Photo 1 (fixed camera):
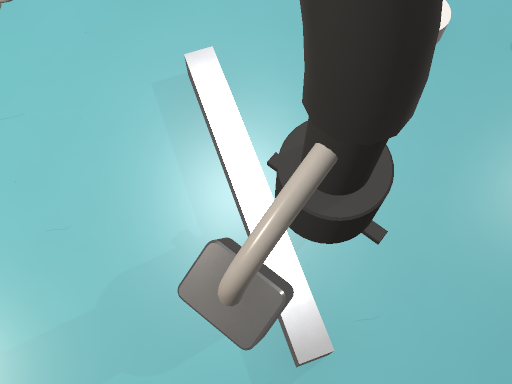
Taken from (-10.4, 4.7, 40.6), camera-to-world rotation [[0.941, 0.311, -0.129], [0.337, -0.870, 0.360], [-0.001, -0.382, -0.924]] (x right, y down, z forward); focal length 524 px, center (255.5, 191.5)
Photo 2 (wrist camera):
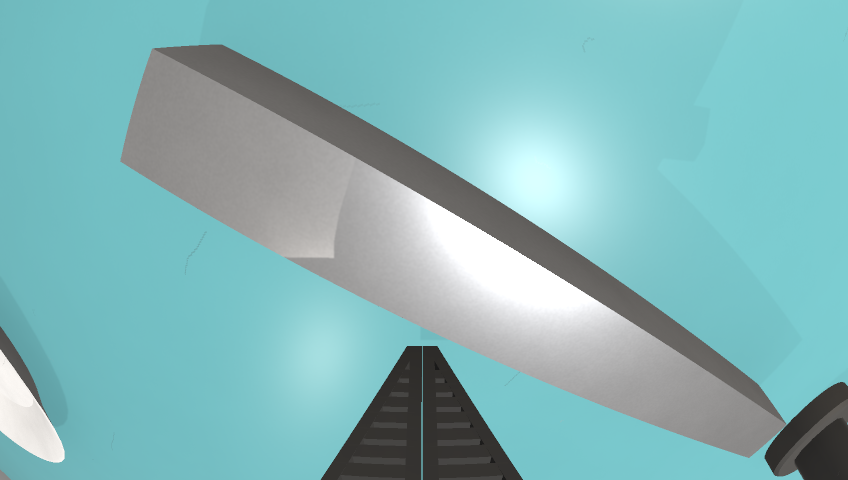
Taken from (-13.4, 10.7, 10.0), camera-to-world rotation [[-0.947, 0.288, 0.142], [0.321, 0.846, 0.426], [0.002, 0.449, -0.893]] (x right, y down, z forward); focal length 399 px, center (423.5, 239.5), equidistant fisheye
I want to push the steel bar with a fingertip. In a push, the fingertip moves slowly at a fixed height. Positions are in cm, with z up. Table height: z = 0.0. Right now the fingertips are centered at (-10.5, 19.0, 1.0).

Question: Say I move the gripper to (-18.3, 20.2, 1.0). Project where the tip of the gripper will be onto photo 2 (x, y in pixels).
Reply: (658, 320)

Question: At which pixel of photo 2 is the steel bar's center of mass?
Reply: (609, 339)

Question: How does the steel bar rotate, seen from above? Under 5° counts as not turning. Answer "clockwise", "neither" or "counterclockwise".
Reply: neither
